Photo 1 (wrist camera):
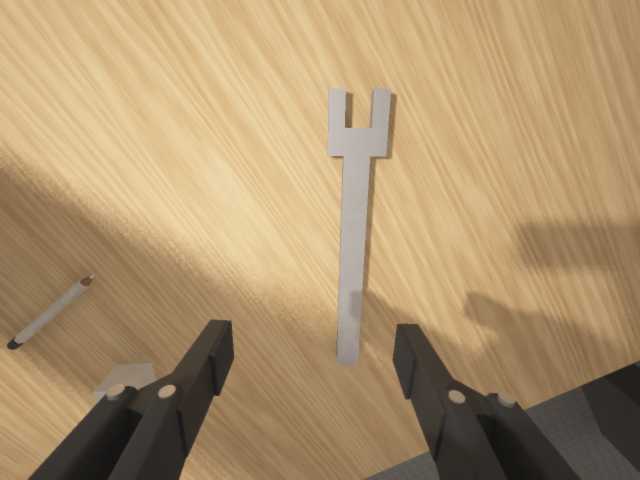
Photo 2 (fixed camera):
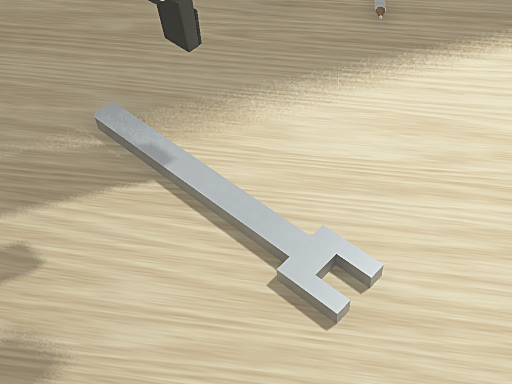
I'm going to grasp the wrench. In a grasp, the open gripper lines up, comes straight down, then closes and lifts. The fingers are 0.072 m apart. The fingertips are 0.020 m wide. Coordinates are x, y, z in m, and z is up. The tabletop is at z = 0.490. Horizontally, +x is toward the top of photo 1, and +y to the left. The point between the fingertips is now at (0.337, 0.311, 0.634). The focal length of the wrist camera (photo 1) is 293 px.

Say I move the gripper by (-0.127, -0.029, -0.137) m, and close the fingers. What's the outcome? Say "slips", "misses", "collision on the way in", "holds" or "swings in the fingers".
swings in the fingers
